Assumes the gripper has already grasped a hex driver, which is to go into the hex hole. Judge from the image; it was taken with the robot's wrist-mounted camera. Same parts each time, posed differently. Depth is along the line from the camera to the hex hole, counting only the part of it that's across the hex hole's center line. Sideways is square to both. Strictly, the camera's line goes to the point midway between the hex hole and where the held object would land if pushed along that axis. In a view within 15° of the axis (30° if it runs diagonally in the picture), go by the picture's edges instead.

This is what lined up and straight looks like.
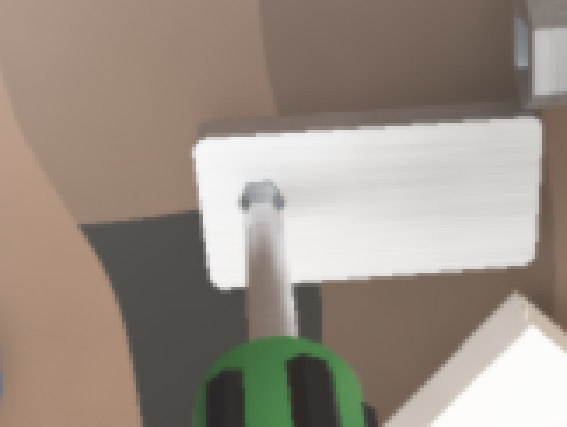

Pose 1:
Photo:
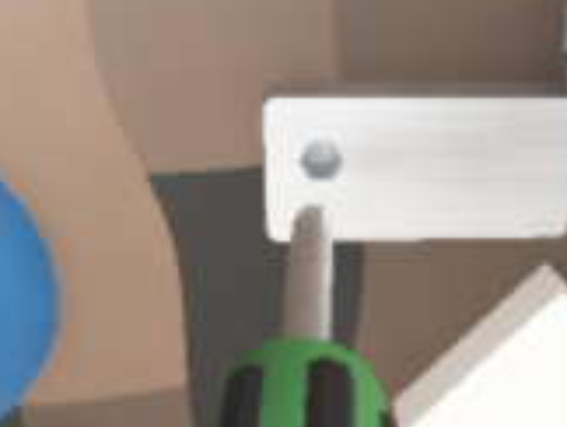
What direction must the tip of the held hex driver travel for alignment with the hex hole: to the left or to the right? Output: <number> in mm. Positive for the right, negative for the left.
+3.8

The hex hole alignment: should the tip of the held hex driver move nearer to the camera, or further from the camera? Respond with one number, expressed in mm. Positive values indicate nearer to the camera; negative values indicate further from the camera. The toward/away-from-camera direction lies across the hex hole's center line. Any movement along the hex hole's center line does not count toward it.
+0.4

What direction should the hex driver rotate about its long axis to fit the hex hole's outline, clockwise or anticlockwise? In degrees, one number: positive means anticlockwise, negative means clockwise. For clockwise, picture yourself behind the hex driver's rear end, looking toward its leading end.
-1

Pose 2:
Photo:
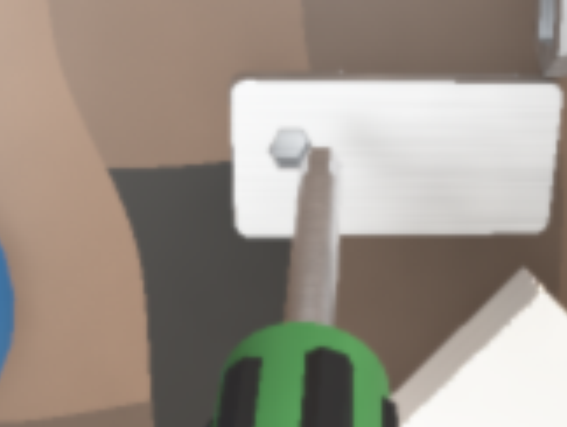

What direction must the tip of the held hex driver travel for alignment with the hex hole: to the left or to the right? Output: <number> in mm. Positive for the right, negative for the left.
-3.5

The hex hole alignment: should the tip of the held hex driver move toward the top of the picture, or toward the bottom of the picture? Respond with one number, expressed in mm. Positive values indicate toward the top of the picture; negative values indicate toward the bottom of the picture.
-2.7

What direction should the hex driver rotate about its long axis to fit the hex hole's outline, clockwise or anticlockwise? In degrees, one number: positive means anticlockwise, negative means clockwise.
-4

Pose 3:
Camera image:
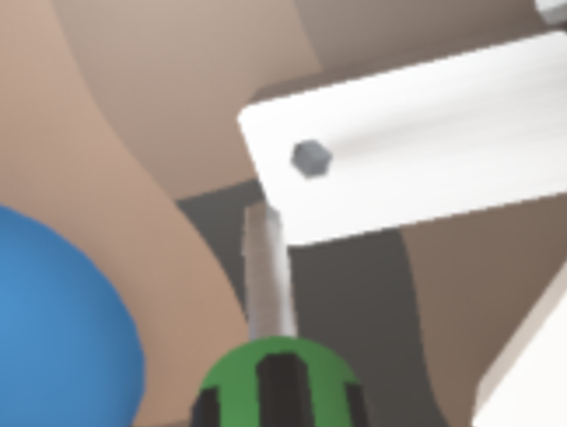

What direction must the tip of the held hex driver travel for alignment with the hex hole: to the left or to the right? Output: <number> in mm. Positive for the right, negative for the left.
+3.1

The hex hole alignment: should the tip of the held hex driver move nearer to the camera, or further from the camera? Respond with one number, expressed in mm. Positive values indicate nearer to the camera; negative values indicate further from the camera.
+3.6

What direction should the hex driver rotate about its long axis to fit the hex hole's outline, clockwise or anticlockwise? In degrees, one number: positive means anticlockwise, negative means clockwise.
-4
